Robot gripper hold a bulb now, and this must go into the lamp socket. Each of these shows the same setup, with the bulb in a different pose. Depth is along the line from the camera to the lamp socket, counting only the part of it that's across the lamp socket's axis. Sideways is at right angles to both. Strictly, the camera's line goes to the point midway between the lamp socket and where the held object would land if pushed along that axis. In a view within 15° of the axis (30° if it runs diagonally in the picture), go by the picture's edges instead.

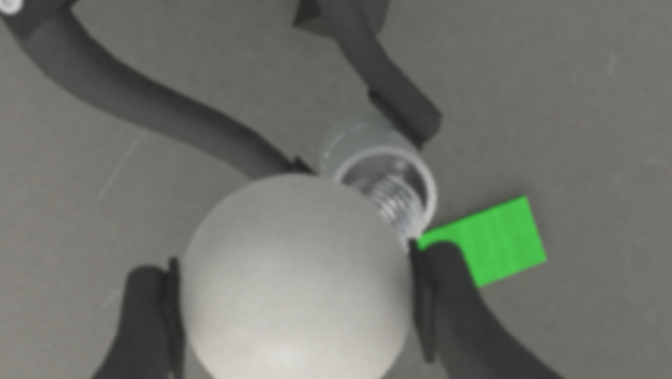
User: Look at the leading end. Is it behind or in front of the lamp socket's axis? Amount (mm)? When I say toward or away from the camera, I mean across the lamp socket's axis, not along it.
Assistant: 2 mm behind
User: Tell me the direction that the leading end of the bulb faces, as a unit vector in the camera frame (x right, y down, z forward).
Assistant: [0.48, -0.22, 0.85]
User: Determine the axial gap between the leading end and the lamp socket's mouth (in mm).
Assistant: 4

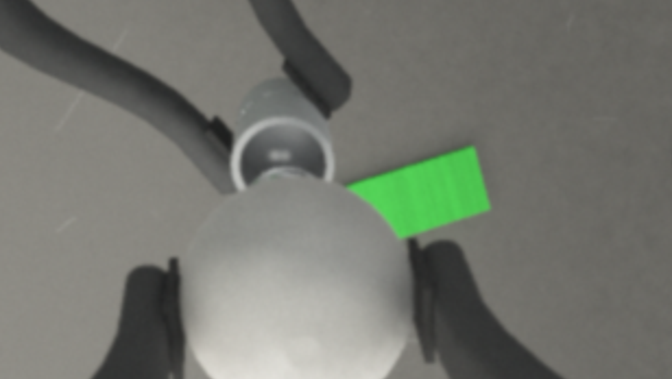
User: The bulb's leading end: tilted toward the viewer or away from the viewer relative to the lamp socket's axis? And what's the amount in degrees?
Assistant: 0°
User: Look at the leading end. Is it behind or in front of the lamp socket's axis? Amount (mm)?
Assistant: 4 mm behind
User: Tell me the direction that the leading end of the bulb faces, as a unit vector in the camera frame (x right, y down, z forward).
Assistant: [-0.02, -0.25, 0.97]
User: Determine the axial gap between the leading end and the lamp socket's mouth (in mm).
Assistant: 11

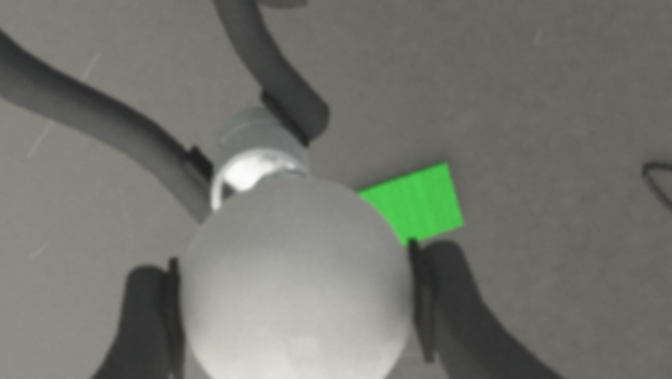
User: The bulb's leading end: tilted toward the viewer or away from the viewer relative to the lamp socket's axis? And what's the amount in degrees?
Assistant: 0°
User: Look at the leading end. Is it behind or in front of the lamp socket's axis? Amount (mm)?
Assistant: 2 mm in front
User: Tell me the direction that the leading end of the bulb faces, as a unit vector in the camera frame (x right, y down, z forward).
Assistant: [-0.02, -0.25, 0.97]
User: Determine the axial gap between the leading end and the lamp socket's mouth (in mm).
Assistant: 10

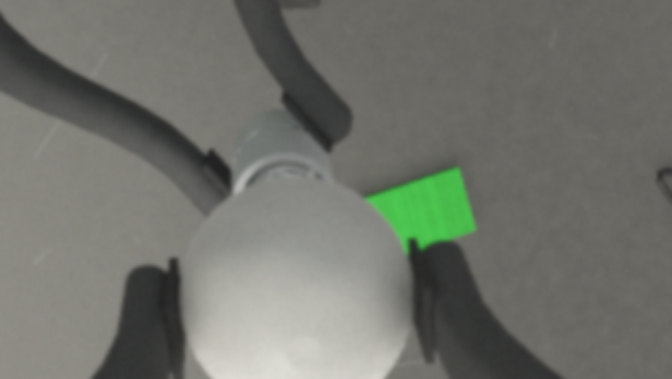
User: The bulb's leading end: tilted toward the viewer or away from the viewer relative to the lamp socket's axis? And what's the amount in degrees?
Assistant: 0°
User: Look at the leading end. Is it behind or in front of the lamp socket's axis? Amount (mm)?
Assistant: 1 mm in front
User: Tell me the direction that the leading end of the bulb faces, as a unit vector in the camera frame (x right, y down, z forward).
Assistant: [-0.02, -0.25, 0.97]
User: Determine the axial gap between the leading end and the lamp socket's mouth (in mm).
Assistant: 2

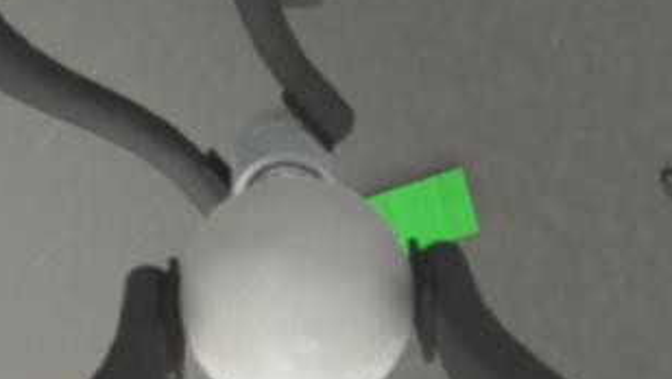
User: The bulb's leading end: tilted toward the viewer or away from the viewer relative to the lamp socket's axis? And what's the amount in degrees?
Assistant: 0°
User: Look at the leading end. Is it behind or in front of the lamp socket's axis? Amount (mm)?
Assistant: 0 mm
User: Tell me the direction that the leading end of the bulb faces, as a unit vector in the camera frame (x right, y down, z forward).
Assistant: [-0.02, -0.25, 0.97]
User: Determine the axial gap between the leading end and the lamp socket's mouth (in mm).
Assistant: 0

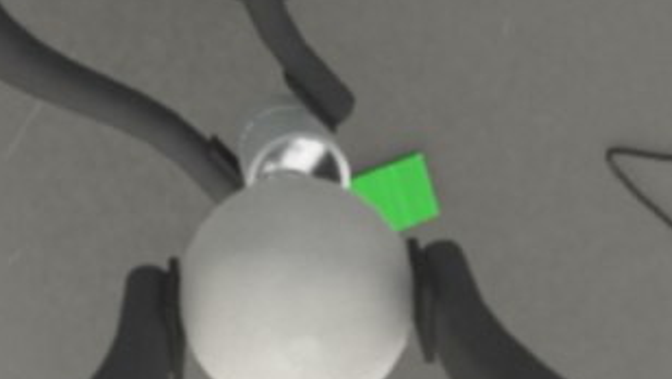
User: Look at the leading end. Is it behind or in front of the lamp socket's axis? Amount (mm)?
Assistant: 0 mm
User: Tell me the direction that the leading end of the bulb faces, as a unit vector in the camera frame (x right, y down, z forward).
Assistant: [-0.02, -0.25, 0.97]
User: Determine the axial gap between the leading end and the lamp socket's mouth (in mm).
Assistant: 8
